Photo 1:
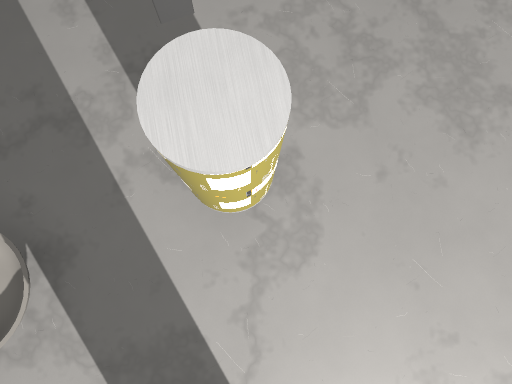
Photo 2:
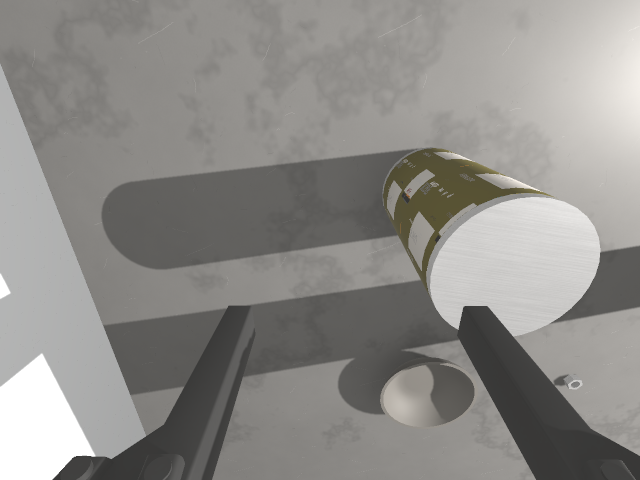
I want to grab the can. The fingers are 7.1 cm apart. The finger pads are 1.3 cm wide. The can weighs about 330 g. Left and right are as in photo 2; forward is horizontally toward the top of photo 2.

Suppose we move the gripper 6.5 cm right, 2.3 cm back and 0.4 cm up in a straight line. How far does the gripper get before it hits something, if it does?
All the way
